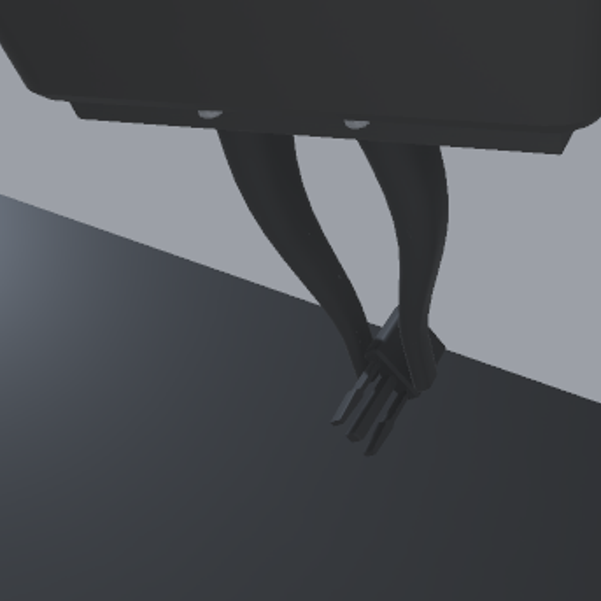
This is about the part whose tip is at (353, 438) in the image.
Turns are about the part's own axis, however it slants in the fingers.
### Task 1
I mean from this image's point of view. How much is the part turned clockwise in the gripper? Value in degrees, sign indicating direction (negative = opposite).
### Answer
-30.8
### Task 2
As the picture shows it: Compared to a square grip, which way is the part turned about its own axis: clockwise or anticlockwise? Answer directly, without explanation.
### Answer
Anticlockwise
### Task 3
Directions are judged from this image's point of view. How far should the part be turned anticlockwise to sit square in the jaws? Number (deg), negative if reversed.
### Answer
-30.8
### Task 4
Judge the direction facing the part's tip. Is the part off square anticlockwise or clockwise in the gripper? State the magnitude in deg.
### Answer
Anticlockwise, 30.8°
